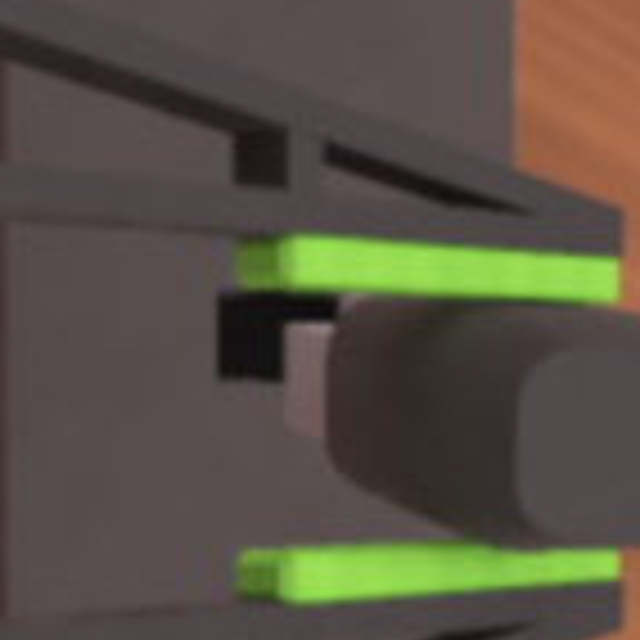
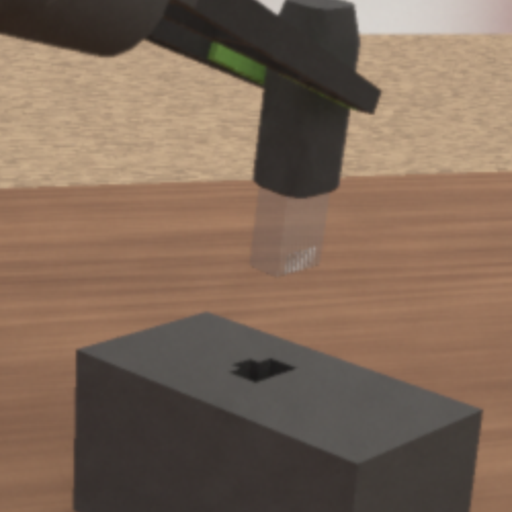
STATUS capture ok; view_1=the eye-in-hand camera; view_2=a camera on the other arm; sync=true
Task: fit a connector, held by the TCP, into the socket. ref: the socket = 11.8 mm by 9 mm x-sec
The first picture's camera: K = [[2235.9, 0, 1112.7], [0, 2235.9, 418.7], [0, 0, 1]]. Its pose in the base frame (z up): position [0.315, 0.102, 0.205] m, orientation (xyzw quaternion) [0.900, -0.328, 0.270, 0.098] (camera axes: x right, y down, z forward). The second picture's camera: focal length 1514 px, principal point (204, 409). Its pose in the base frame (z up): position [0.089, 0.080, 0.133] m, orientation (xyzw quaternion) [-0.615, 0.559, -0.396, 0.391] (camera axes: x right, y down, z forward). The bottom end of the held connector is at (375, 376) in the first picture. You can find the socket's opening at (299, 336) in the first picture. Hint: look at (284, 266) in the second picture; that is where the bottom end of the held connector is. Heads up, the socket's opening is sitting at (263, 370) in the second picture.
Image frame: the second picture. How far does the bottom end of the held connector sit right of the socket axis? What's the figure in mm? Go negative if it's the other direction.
2.5

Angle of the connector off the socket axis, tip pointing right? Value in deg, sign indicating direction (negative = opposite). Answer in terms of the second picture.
-3

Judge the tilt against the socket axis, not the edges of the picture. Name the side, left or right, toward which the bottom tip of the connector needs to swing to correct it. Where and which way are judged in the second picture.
right

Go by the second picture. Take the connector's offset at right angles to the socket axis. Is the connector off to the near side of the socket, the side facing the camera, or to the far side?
near

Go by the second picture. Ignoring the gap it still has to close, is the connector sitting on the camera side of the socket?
Yes

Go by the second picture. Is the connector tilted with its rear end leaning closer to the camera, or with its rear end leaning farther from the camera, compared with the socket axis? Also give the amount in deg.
4° closer
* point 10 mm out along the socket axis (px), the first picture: (334, 331)
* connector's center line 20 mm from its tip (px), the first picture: (463, 400)
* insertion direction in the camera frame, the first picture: [-0.55, 0.00, 0.83]
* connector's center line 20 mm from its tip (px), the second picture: (299, 157)
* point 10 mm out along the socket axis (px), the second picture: (266, 318)
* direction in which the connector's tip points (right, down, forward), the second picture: [-0.10, 0.89, 0.44]
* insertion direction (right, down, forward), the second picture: [-0.05, 0.92, 0.38]
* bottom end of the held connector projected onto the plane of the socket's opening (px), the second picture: (276, 375)
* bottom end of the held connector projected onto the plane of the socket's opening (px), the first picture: (298, 380)

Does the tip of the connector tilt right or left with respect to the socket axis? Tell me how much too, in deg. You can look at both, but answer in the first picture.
1° right

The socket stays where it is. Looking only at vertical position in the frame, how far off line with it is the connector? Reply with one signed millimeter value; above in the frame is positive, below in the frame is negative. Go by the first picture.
-3.3 mm

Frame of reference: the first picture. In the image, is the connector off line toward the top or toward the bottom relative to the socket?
Toward the bottom

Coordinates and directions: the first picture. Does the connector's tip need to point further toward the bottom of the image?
Yes
